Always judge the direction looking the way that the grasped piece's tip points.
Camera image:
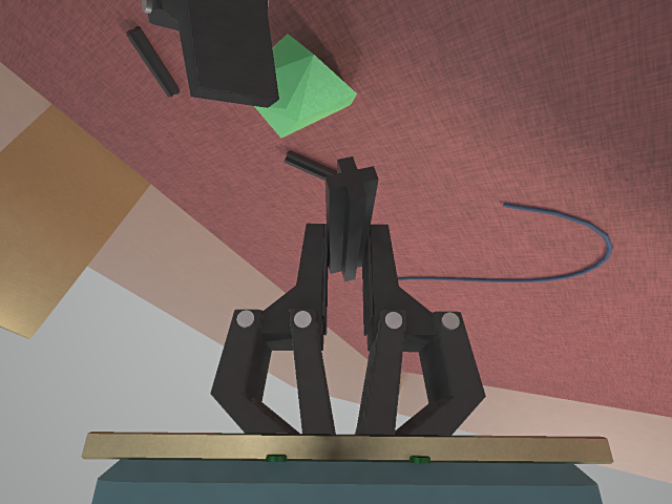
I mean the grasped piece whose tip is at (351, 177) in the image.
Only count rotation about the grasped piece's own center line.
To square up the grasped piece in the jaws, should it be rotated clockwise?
No
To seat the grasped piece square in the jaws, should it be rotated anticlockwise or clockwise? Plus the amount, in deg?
15 deg anticlockwise
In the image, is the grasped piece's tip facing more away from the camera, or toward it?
Toward
